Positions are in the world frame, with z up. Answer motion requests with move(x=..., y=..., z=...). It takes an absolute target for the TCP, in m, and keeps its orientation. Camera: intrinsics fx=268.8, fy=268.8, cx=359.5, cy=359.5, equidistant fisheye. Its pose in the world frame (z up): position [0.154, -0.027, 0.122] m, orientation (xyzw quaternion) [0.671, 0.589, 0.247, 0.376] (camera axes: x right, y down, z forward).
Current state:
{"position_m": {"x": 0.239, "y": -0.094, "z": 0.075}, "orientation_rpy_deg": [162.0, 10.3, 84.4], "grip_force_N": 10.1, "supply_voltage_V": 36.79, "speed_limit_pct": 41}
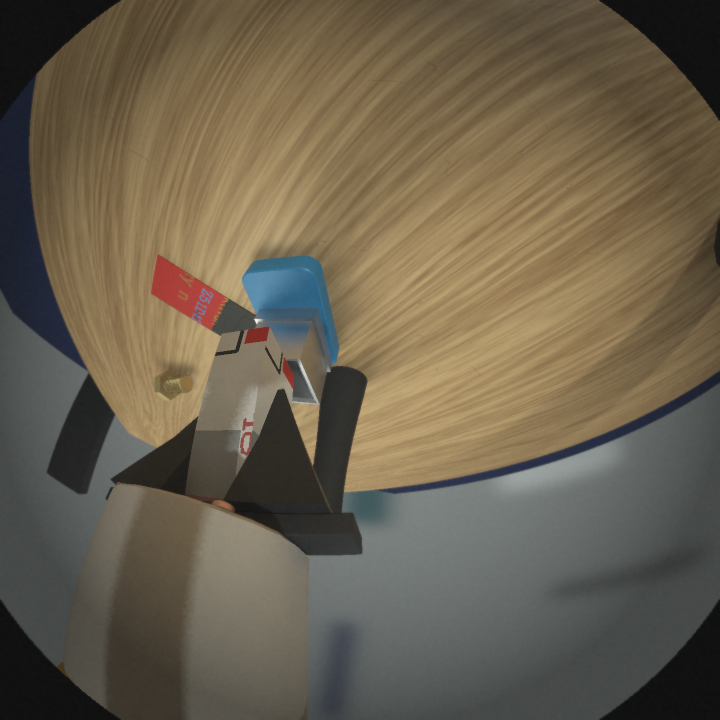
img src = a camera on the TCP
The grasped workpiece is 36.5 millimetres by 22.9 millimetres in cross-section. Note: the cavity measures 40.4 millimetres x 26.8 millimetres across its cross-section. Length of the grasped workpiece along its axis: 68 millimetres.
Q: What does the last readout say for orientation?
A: [162.0, 10.3, 84.4]
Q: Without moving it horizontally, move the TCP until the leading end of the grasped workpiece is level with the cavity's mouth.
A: move(x=0.239, y=-0.094, z=0.068)
